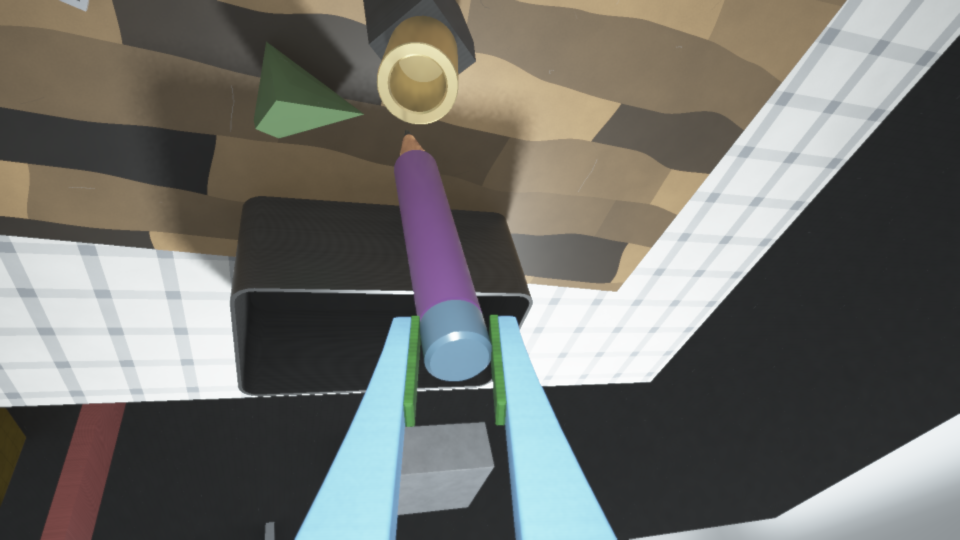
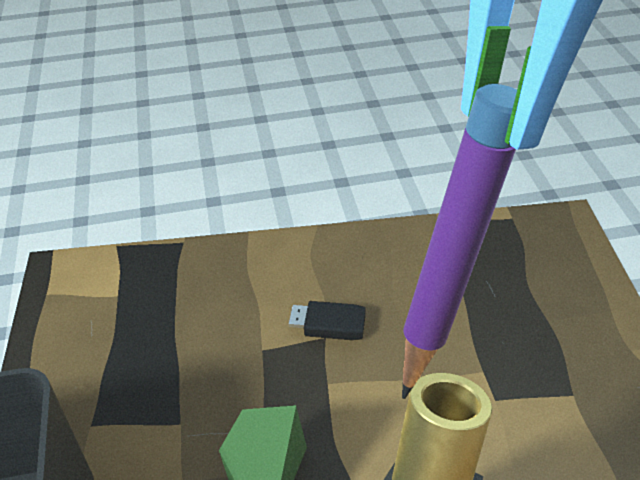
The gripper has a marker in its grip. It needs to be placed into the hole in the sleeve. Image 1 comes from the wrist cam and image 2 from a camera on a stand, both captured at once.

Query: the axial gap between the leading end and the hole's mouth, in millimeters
1.3 mm
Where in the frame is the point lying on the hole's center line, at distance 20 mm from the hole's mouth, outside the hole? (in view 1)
(414, 104)
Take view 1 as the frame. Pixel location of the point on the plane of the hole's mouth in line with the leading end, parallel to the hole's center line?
(407, 130)
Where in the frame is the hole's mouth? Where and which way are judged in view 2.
(451, 399)
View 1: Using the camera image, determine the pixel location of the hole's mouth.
(417, 85)
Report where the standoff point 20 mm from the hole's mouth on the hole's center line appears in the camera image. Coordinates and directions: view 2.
(462, 354)
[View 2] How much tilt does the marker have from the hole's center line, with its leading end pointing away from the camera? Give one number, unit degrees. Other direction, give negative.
8
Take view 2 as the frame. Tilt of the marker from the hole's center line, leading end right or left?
Left
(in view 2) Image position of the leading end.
(403, 397)
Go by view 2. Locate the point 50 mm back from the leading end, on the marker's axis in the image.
(439, 291)
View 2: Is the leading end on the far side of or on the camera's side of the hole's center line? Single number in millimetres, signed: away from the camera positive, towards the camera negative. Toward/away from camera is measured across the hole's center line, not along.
-6.8
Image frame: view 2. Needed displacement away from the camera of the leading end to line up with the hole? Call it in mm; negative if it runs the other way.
6.8
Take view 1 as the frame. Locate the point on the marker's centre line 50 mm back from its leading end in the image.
(422, 197)
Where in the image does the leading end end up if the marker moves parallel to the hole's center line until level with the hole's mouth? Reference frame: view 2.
(403, 400)
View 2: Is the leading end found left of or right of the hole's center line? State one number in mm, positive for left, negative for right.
15.8
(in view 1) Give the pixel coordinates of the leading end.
(406, 131)
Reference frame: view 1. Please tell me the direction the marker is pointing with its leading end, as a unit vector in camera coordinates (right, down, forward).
[-0.20, -0.59, 0.78]
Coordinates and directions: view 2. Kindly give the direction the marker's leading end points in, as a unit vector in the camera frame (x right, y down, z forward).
[-0.15, 0.77, 0.62]
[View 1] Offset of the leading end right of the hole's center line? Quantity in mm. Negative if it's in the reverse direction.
-1.0
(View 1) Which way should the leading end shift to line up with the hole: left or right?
Right
